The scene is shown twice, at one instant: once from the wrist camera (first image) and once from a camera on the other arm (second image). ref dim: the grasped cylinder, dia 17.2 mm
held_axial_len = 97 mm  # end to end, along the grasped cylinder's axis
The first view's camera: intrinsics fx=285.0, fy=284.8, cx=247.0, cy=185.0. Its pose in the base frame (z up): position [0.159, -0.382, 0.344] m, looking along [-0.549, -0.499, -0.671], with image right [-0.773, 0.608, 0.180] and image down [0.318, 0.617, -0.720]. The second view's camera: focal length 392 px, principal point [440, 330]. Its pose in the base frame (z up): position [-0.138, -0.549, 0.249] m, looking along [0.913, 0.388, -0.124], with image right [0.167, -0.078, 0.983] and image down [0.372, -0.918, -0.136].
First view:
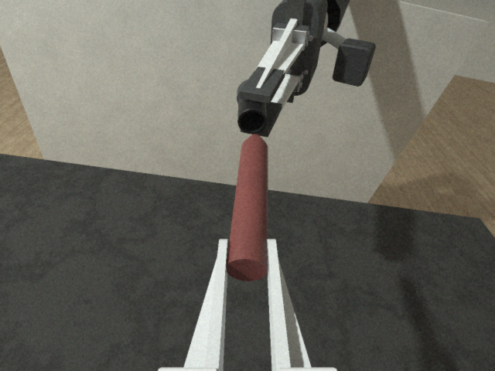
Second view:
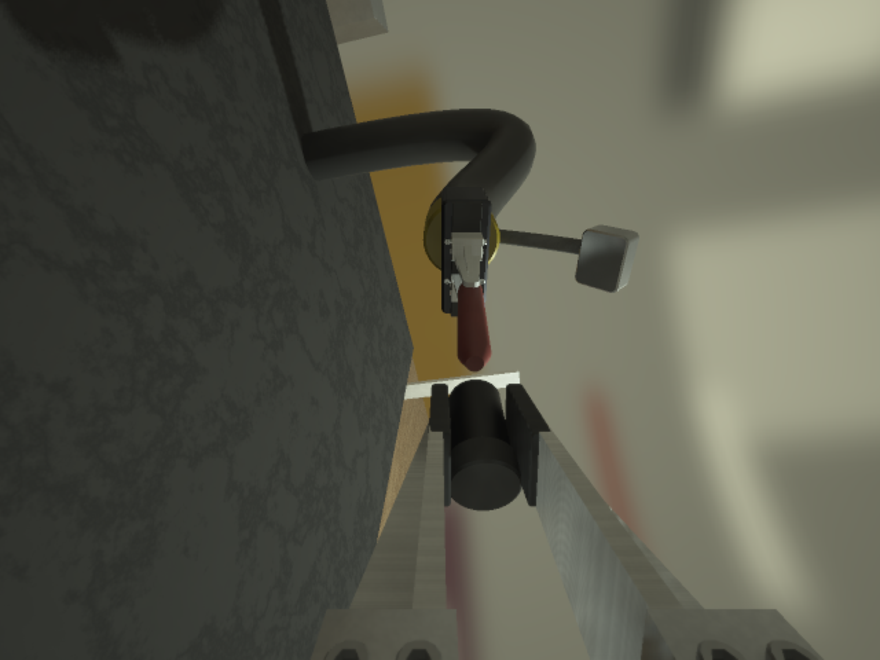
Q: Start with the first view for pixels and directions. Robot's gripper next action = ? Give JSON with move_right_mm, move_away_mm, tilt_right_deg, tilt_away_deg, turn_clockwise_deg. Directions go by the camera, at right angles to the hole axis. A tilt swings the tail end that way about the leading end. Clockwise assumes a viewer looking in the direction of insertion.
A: {"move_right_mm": -1.7, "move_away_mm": 1.9, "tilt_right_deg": 3, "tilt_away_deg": 3, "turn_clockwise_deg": 0}
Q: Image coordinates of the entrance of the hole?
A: [252, 122]
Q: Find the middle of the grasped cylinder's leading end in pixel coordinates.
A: [255, 139]
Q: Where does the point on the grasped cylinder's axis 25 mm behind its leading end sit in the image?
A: [253, 163]
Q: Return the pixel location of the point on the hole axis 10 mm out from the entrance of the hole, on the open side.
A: [252, 130]
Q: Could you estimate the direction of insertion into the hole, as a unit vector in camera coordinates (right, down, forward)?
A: [0.00, -0.71, 0.70]
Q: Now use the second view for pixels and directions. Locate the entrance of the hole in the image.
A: [474, 399]
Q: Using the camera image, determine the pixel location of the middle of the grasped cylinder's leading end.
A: [474, 364]
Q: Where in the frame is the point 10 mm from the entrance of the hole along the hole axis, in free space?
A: [472, 384]
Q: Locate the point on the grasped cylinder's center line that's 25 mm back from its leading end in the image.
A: [473, 339]
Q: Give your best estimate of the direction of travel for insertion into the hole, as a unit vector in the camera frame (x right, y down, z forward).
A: [0.00, 0.49, -0.87]
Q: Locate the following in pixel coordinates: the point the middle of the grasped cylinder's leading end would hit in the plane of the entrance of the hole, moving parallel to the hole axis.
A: [479, 396]
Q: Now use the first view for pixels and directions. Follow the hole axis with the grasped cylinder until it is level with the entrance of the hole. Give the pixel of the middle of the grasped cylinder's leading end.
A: [254, 119]
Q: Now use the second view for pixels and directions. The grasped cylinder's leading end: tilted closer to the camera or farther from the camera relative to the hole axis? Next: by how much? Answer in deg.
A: 3.7° closer
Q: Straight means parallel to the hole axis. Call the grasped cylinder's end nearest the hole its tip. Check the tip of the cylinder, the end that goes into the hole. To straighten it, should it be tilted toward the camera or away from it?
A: Away from it
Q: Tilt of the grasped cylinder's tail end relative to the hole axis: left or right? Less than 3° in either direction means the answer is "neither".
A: neither
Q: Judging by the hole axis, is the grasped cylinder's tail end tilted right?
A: Yes
